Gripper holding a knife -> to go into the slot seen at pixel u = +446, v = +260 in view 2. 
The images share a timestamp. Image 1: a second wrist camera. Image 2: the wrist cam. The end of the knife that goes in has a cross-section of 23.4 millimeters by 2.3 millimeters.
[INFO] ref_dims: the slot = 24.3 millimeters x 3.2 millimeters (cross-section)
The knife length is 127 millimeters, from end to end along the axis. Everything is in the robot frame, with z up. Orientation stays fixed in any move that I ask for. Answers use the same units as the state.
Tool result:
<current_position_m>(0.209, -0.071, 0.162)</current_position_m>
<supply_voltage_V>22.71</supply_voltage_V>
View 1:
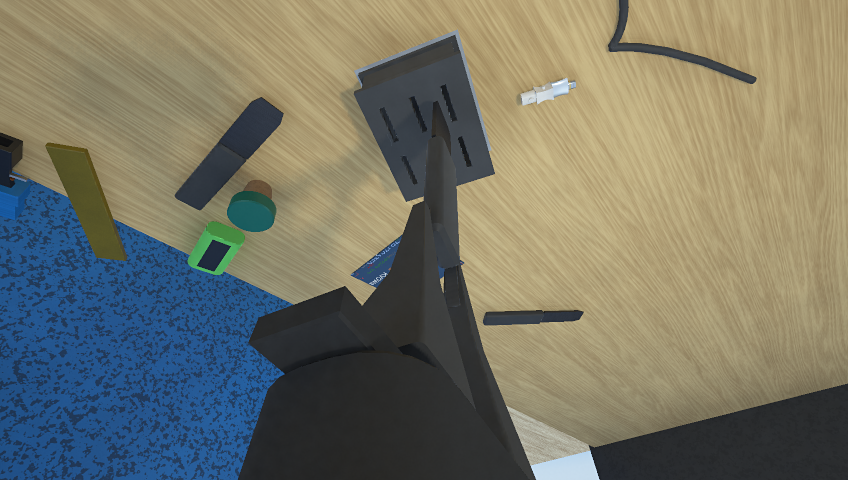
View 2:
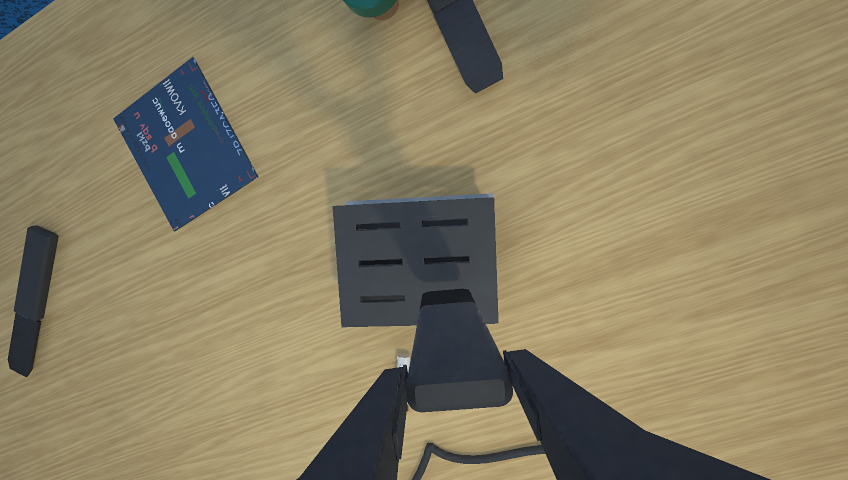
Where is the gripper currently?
(0.209, -0.071, 0.162)
